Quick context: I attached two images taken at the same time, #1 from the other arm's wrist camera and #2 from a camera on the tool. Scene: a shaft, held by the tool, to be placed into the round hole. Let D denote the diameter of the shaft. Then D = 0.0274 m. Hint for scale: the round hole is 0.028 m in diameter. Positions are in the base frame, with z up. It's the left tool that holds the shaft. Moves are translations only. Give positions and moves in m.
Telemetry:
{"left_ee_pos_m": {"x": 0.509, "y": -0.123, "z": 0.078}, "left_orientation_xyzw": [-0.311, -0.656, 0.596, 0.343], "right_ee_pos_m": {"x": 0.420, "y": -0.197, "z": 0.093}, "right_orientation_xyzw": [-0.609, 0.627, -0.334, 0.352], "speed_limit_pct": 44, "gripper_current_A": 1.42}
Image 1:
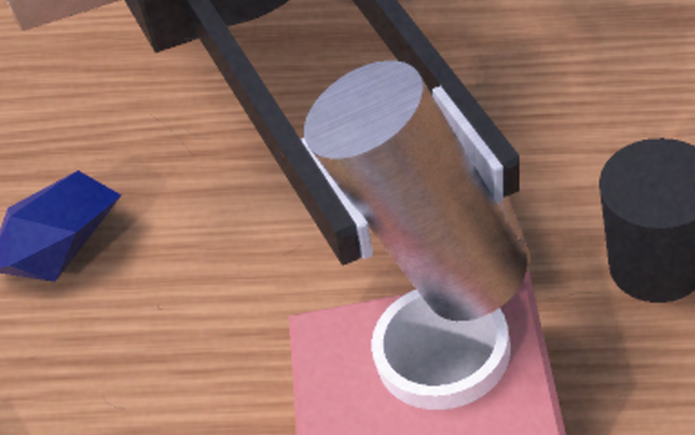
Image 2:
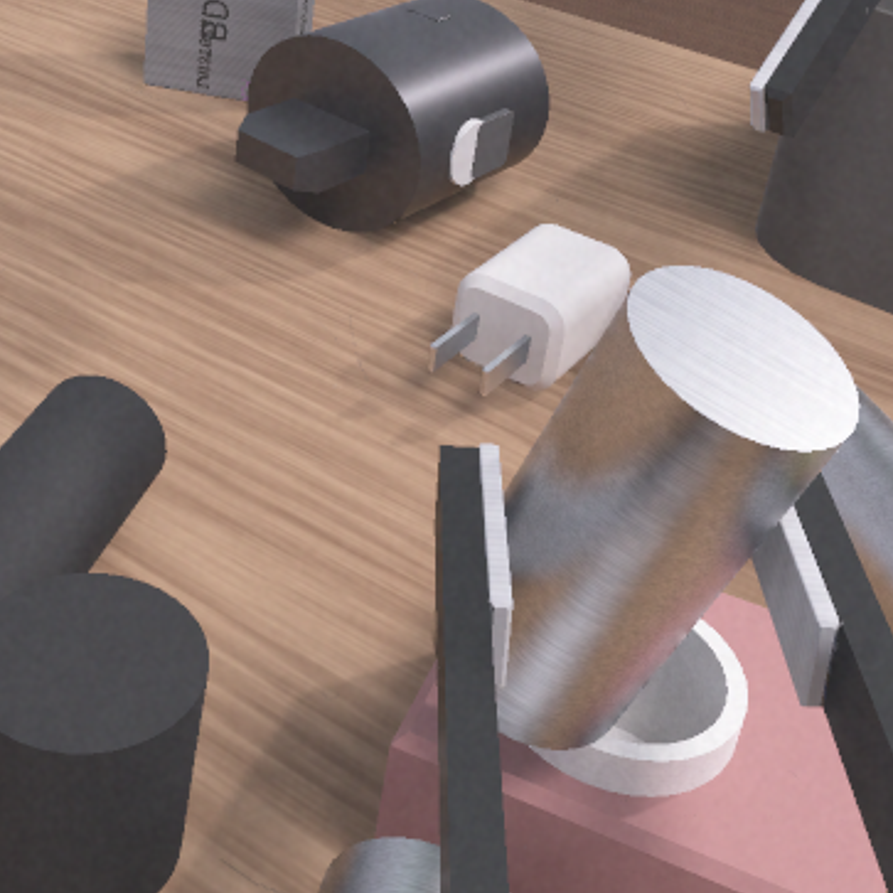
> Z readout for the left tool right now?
0.078 m
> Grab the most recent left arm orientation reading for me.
[-0.311, -0.656, 0.596, 0.343]
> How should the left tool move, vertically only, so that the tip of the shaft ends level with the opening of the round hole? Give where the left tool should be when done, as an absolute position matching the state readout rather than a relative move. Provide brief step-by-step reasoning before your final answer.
Now at {"x": 0.509, "y": -0.123, "z": 0.078}
Move by {"x": 0.000, "y": 0.000, "z": -0.006}
x: 0.509 + 0.000 = 0.509
y: -0.123 + 0.000 = -0.123
z: 0.078 - 0.006 = 0.072
Answer: {"x": 0.509, "y": -0.123, "z": 0.072}
